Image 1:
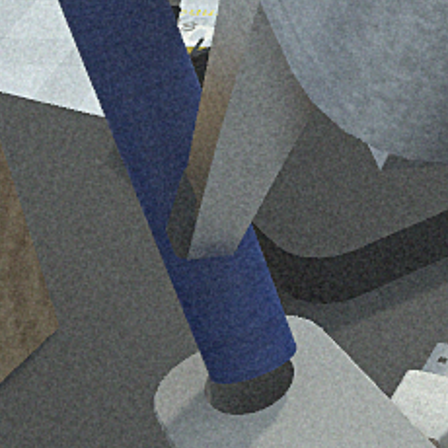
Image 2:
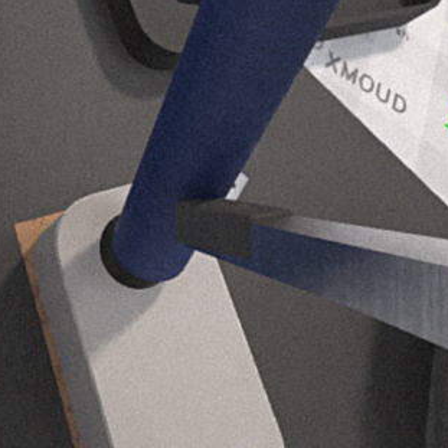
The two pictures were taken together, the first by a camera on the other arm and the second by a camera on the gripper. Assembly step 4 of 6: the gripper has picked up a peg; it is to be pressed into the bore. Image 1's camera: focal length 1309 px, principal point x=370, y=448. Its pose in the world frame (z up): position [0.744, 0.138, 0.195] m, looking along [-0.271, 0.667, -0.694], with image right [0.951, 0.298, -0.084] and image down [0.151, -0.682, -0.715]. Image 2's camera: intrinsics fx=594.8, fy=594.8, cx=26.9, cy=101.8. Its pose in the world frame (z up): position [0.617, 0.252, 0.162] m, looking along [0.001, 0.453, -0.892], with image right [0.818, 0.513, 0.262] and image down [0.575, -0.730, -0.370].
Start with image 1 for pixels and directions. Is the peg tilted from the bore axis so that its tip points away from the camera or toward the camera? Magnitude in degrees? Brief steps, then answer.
If it were straight, the peg would be seen about 48° from end-on
It's seen about 72° from end-on
Its rear end leans 72 - 48 = 24° away from the camera, so its tip points toward the camera
=> 24° toward
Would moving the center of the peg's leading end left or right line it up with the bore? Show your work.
Tip at x=253, y=362, bore at x=249, y=380
Gap along the axis ≈ 3.6 mm
Pushed straight in, it lands at x=258, y=375
Its miss has a component of 10.8 px right
Scale that way ≈ 5.42 px/mm
Offset = 10.8 / 5.42 = 2.0 mm
=> left
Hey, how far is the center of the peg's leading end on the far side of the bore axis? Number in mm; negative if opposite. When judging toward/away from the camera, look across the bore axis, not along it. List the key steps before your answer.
Image 1: tip at x=253, y=362, bore at x=249, y=380
Image 2: tip at x=150, y=246, bore at x=136, y=249
Let g be the gap along the axis, d the offset away from image 1's camera, and s the offset to the right in image 1
s ≈ 2.0 mm
In image 1 it looks 2.8 mm out along the axis: 0.74 g + 0.68 d = 2.8
In image 2 it looks 0.4 mm across the axis (down is positive): -0.95 d + 0.3 s = 0.4
Solving: g = 3.6 mm, d = 0.2 mm
=> 0.2
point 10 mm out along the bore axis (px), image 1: x=233, y=341
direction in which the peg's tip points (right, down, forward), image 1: [0.31, 0.87, 0.39]
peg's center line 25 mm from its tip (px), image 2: x=183, y=177
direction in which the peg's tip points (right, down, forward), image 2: [-0.10, 0.70, 0.71]
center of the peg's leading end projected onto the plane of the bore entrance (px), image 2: x=145, y=248
